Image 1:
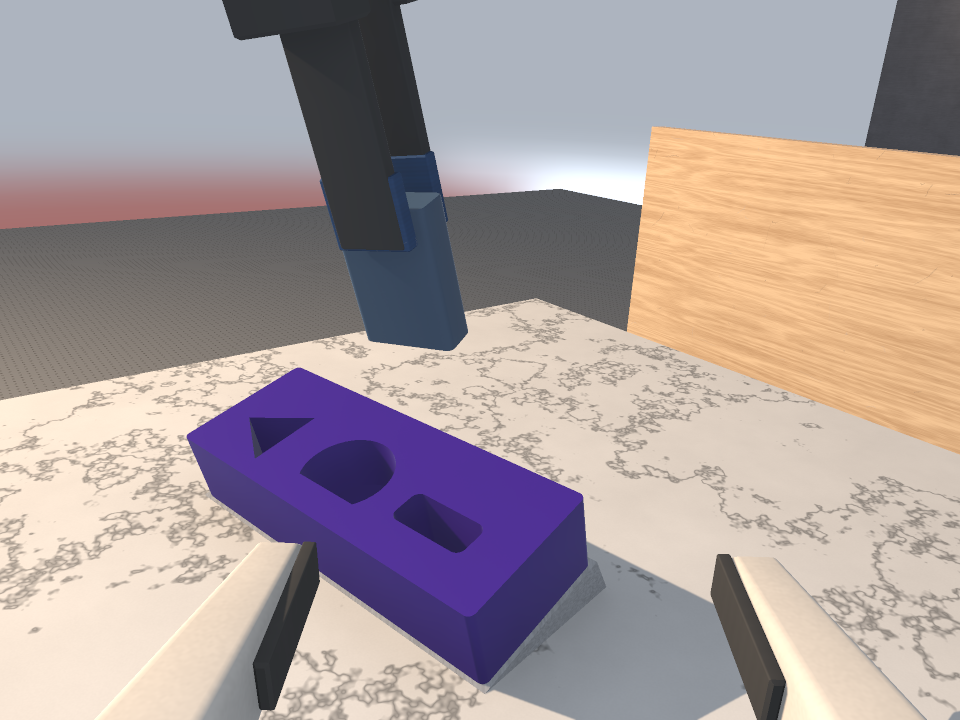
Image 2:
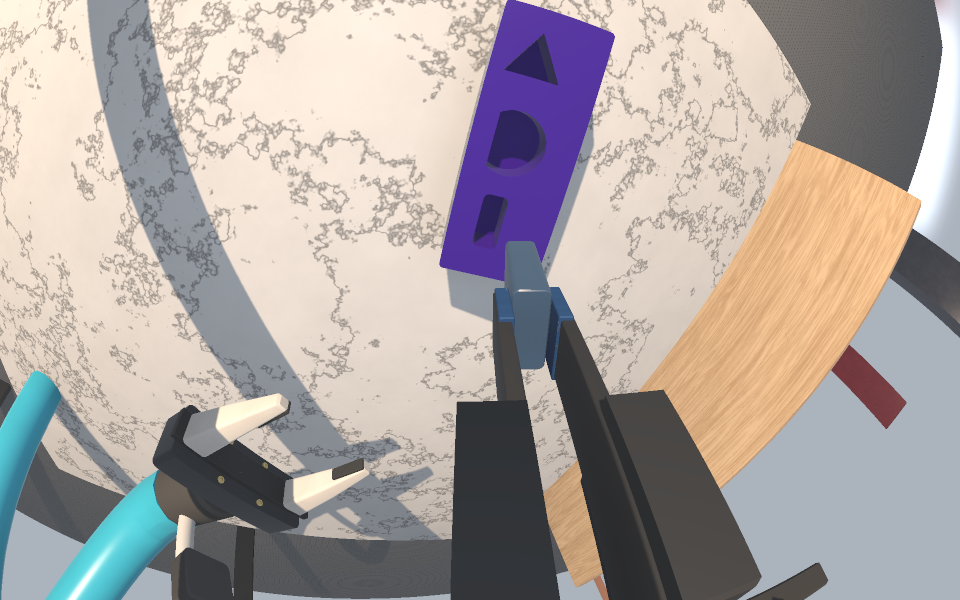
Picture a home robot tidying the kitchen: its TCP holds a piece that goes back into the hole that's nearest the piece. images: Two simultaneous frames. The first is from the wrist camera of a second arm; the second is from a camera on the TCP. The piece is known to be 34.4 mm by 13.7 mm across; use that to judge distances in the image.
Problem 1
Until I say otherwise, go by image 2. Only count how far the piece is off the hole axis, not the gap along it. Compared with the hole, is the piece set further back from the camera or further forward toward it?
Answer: Further back

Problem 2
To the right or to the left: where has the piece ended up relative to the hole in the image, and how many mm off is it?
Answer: To the right, 11.2 mm

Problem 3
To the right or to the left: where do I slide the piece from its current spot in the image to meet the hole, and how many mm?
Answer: To the left, 11.2 mm

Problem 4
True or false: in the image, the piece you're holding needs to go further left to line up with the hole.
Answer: True

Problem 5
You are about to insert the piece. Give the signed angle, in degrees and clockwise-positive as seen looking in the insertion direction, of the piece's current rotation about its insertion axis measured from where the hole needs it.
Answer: -14°

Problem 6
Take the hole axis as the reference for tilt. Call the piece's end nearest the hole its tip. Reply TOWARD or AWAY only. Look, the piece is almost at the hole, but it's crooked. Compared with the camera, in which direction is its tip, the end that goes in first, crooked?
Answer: AWAY
